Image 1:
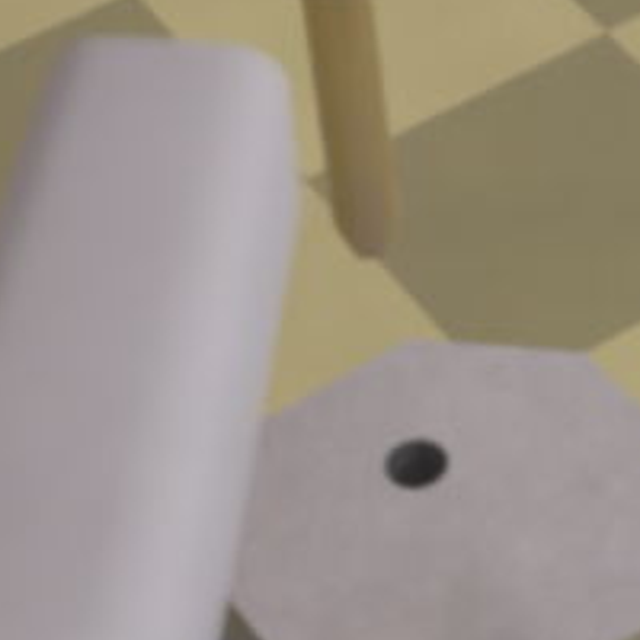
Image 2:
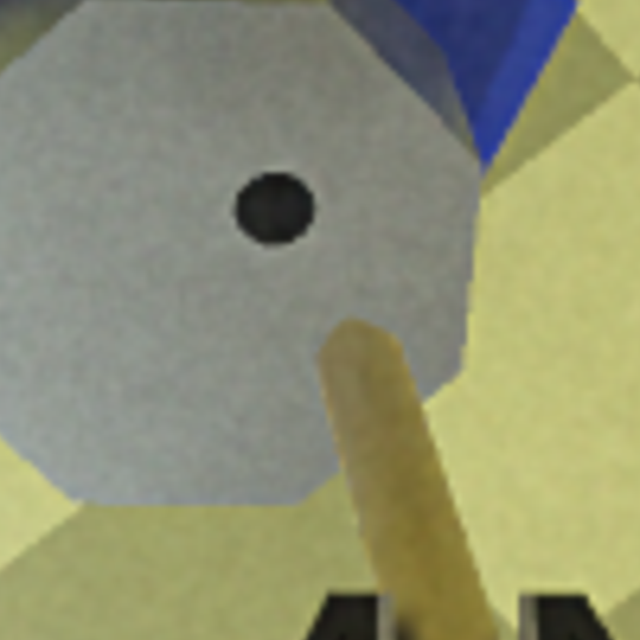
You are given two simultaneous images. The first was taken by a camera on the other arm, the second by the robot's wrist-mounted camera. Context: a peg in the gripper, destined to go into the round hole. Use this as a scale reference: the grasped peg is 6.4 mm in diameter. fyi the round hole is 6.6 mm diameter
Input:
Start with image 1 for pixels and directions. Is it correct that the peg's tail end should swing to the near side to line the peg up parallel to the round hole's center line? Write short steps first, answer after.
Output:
If it were straight, the peg would be seen about 45° from end-on
It's seen about 47° from end-on
Its tail end leans 47 - 45 = 2° to the far side, so its tip points to the near side
Answer: yes

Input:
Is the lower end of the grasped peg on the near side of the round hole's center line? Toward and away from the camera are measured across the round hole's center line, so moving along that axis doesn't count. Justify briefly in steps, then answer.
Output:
Image 1: tip at (370, 246), round hole at (416, 463)
Image 2: tip at (352, 339), round hole at (274, 209)
Let g be the gap along the axis, d the offset away from image 1's camera, and s the offset to the right in image 1
s ≈ -1.3 mm
In image 1 it looks 21.1 mm out along the axis: 0.65 g + 0.76 d = 21.1
In image 2 it looks 3.9 mm across the axis (right is positive): 0.99 d + 0.1 s = 3.9
Solving: g = 27.7 mm, d = 4.1 mm
Answer: no

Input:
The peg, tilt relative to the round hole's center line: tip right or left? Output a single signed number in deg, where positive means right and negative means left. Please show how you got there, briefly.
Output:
Tip at (370, 246)
20 mm back along its center line: (348, 87)
If it were straight, that would be at (346, 93)
The difference has a component of 2.7 px right
At about 11.06 px/mm, that's 2.7 / 11.06 = 0.2 mm
Its tail end leans asin(0.2 / 20) = 1° that way, so its tip points left
Answer: -1
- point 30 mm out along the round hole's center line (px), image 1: (385, 256)
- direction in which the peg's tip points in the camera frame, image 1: [0.02, 0.76, 0.65]
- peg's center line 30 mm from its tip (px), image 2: (421, 564)
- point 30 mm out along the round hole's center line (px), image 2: (305, 386)
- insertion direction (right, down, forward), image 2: [-0.13, -0.37, 0.92]
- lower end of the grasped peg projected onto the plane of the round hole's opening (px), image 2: (319, 182)
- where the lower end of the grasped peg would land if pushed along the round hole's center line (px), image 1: (399, 436)

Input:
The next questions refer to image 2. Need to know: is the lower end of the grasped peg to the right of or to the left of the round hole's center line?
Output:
right

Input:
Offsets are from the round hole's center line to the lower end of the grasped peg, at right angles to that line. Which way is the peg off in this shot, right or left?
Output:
It's off to the right.
